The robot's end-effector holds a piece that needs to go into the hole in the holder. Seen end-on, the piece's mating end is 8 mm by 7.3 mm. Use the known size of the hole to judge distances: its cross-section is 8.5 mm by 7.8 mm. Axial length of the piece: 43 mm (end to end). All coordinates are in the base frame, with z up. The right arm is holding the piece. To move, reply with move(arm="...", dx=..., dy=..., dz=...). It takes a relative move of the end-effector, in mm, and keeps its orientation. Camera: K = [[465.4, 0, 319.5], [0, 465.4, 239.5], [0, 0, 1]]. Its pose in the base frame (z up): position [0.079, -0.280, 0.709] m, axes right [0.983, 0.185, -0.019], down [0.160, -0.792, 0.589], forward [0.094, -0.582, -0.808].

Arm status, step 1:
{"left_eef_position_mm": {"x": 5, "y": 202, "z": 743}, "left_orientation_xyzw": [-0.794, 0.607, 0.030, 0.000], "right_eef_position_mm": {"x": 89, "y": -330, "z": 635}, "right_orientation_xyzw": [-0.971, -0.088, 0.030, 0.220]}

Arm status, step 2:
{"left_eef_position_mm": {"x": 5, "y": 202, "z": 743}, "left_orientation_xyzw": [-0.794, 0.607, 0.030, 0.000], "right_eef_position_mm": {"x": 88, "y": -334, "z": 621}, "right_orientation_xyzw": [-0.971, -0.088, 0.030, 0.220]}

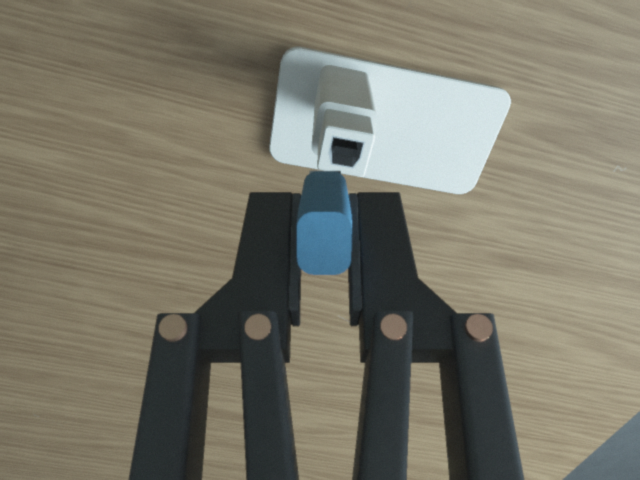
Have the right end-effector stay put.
move(arm="right", dx=0, dy=0, dz=0)

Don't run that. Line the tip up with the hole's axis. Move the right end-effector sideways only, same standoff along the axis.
move(arm="right", dx=5, dy=5, dz=0)
